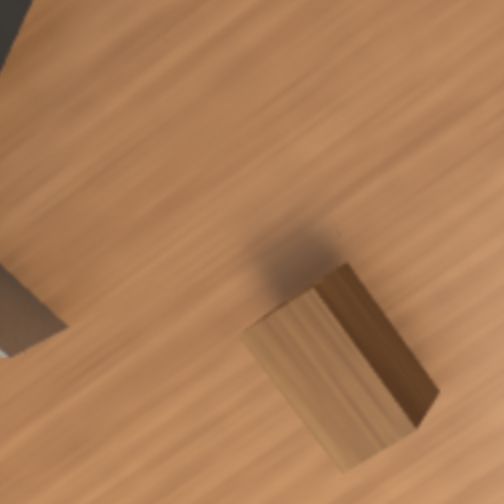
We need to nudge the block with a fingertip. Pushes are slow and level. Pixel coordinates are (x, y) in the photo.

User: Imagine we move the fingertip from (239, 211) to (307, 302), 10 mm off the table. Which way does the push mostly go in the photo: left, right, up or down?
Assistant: down

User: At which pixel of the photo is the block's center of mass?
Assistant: (345, 365)

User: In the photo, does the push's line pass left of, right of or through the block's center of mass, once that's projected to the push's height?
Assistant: Through it

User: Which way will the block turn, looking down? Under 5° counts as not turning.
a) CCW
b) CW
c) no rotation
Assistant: c
